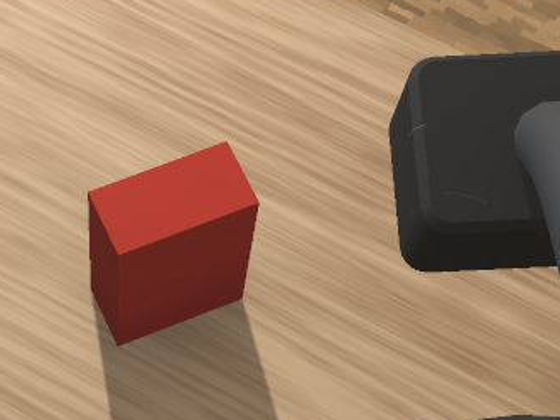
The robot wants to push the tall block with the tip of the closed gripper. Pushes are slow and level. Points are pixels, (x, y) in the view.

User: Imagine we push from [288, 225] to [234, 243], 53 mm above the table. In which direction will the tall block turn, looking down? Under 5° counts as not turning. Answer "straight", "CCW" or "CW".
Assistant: CW
